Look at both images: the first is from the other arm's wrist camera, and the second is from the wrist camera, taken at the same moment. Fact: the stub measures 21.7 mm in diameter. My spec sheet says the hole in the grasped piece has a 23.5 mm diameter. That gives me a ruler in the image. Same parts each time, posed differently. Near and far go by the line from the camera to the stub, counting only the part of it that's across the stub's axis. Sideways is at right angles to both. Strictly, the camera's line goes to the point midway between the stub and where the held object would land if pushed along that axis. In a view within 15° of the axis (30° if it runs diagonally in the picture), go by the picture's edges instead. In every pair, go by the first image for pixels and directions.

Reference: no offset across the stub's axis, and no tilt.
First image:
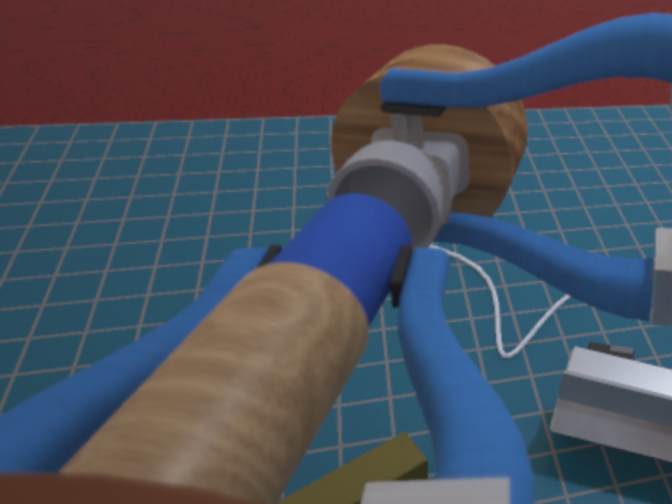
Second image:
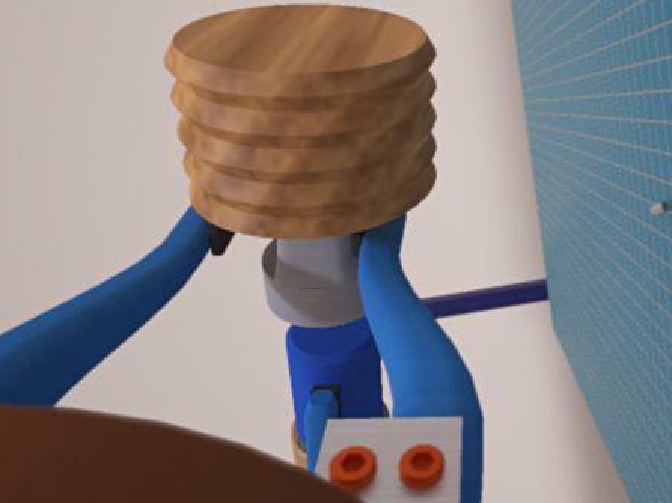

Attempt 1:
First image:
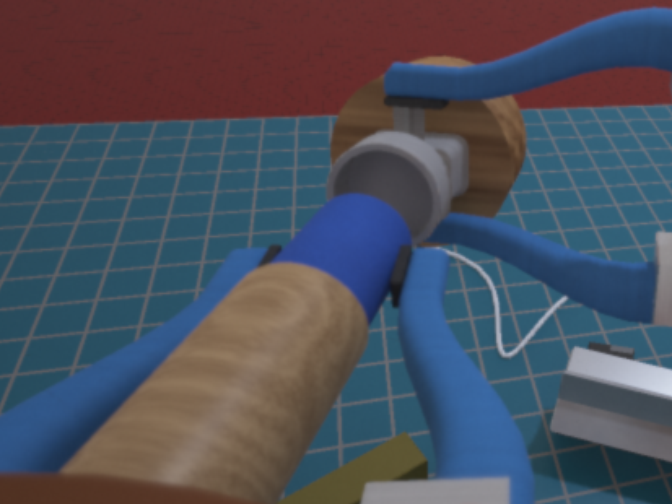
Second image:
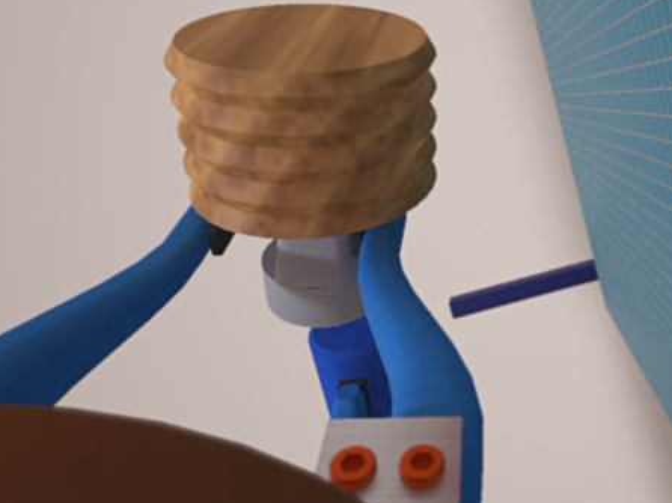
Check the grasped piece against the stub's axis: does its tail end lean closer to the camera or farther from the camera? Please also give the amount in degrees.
Farther, 6°
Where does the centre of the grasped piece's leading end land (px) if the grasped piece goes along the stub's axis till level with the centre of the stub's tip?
x=365, y=221

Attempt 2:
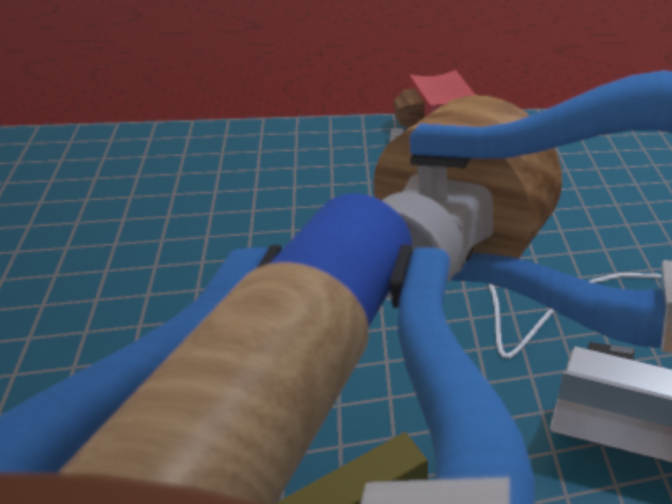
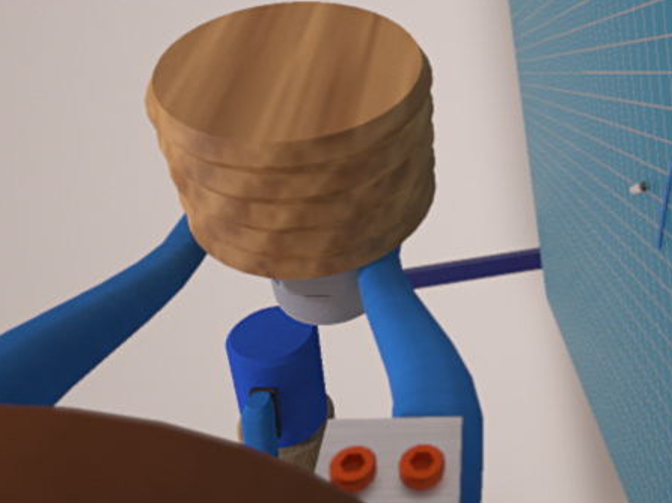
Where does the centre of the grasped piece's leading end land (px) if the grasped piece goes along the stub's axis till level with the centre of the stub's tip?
x=373, y=296

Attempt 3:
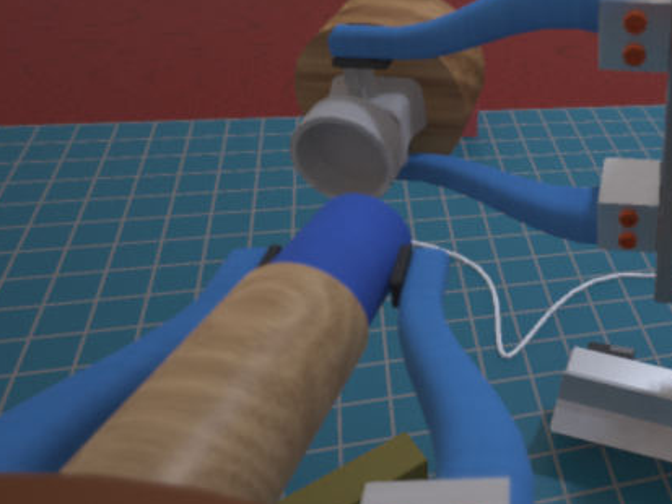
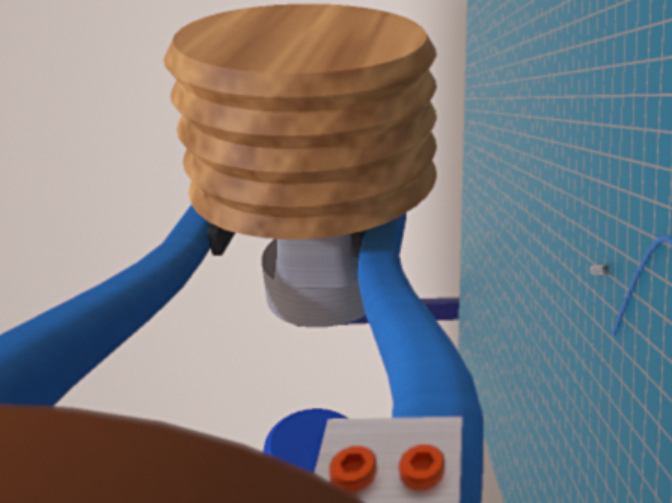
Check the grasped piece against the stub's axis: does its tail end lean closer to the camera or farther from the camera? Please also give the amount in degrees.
Closer, 8°
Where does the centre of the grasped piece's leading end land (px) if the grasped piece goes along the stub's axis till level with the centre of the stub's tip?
x=288, y=216

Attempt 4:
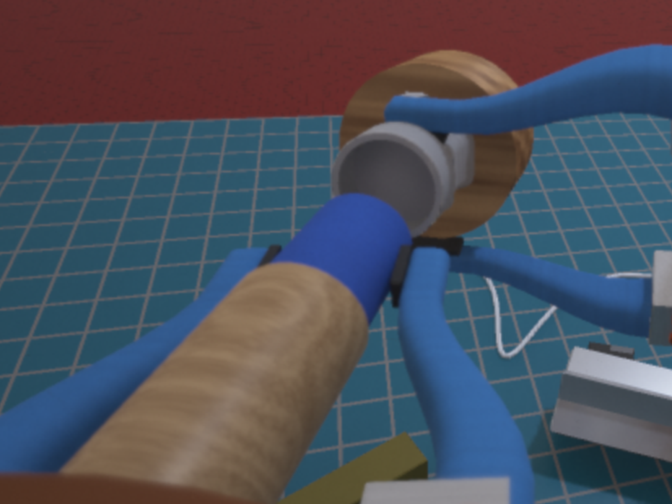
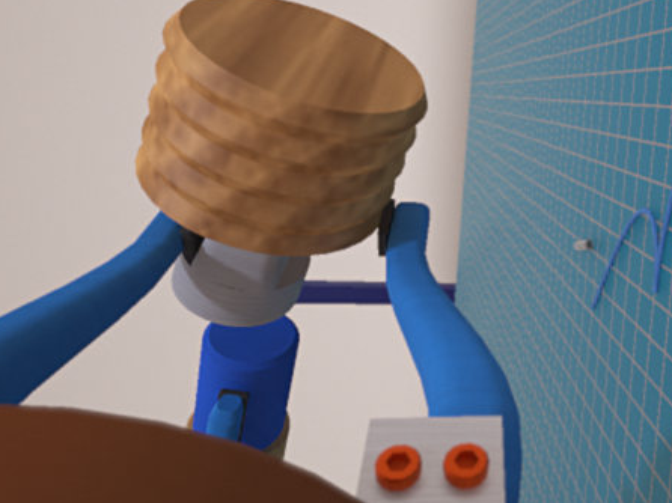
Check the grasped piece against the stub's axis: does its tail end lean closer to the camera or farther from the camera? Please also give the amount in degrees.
Farther, 5°
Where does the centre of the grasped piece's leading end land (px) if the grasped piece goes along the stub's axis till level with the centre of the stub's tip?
x=364, y=216

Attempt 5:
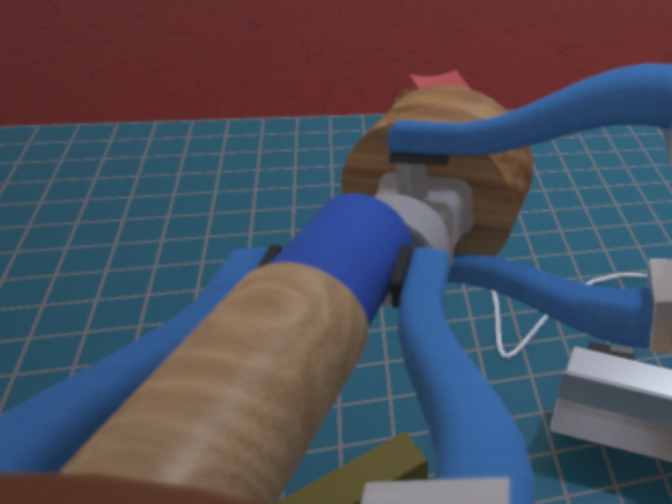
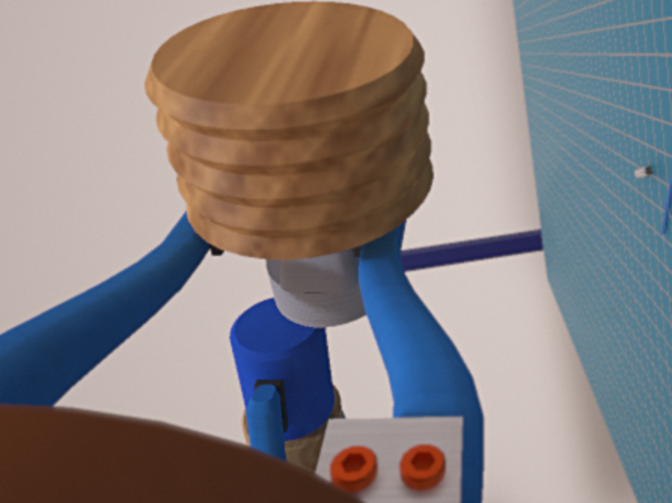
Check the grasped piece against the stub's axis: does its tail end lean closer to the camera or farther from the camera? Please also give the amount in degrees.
Closer, 4°
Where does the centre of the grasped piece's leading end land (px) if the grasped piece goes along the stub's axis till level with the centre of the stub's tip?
x=369, y=290
